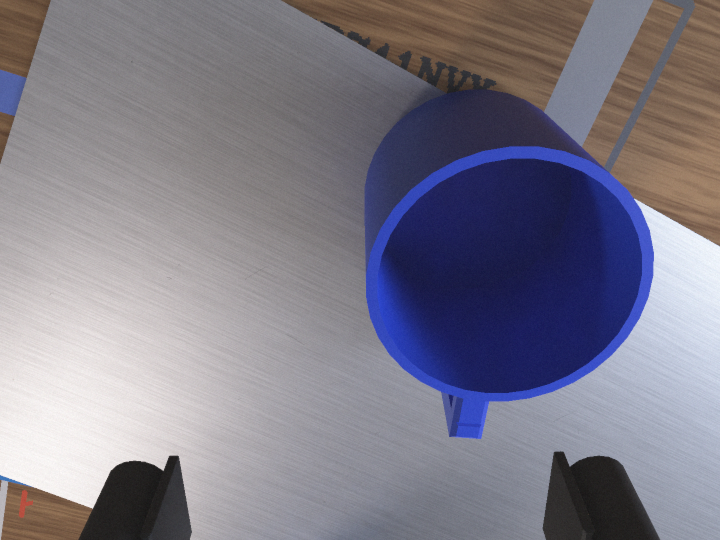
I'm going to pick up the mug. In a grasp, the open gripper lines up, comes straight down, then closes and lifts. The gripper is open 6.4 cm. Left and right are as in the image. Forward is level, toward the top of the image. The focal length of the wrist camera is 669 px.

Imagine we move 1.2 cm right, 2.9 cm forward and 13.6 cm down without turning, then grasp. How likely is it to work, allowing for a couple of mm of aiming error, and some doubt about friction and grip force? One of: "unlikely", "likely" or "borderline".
unlikely
